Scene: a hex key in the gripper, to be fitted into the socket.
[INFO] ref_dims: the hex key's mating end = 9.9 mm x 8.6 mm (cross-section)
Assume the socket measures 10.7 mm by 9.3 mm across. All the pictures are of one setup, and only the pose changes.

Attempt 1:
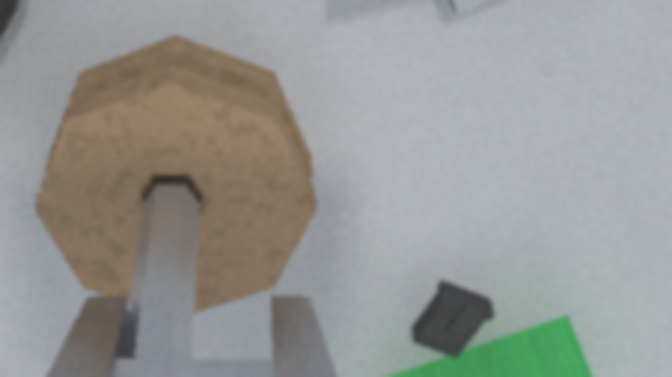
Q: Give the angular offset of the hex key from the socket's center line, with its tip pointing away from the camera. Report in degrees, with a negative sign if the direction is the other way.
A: 0
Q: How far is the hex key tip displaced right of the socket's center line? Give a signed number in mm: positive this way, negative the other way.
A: 0
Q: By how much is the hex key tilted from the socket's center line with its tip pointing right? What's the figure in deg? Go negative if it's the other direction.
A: 0

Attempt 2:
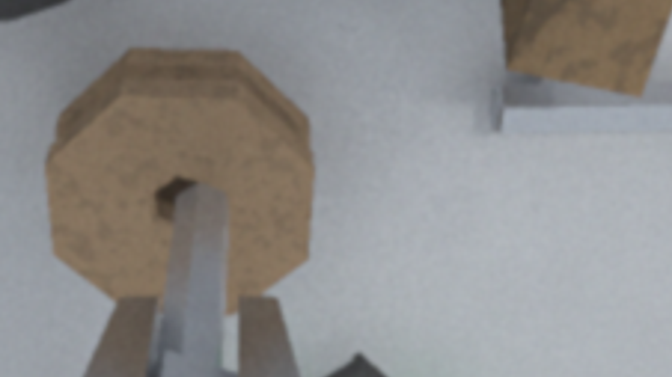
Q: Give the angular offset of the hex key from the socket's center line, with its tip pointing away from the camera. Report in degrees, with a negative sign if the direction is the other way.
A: 0
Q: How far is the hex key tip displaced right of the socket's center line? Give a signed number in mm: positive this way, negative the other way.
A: 4
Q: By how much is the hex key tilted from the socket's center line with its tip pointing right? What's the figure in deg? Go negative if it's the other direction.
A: 1

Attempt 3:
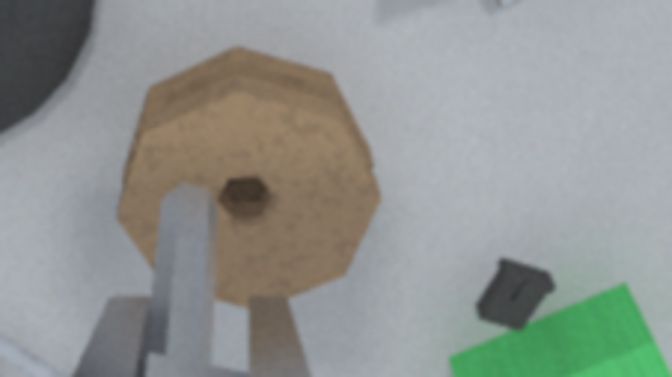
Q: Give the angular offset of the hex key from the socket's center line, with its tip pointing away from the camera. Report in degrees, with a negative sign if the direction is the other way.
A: 0
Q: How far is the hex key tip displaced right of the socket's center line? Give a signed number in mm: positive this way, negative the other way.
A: -10
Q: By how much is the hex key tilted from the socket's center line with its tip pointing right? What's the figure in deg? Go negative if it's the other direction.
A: 1

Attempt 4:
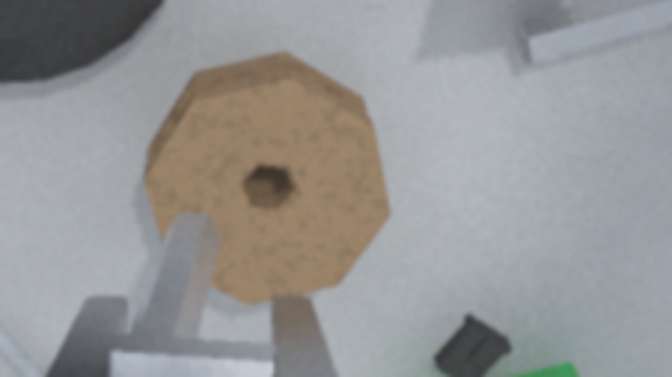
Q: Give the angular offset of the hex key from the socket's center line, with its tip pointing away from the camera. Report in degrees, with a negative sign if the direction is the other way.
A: 3
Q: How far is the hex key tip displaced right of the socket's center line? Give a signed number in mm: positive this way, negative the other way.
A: -14
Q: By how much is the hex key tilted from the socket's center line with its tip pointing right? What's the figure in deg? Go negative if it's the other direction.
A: 6

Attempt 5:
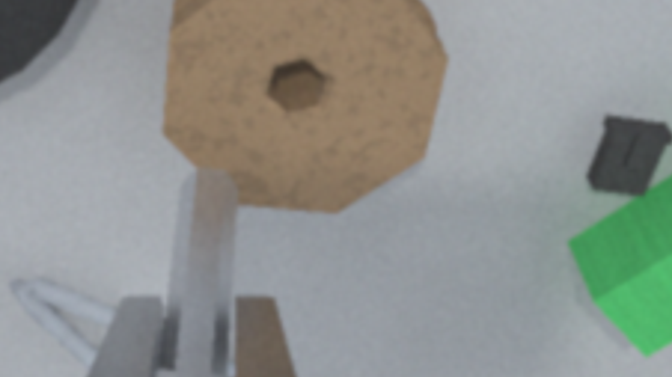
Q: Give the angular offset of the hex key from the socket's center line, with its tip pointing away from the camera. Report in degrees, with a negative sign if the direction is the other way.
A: -8
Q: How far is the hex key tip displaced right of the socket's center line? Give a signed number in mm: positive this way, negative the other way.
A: -15
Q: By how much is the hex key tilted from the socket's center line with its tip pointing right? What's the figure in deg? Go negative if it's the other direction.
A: 2

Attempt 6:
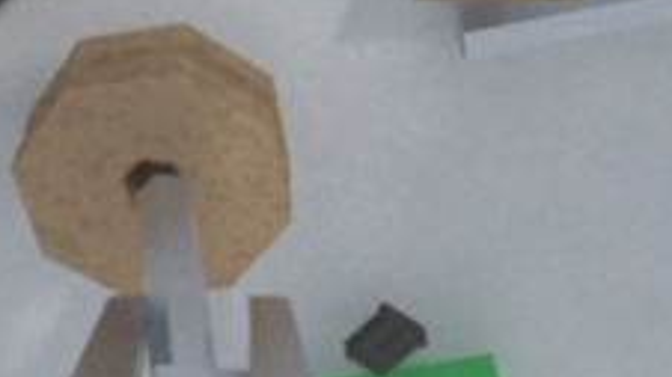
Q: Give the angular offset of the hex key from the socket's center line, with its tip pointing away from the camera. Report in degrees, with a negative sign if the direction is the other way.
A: -1
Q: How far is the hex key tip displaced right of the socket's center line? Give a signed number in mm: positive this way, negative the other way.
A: 2
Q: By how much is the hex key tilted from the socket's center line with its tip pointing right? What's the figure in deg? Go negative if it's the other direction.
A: -8
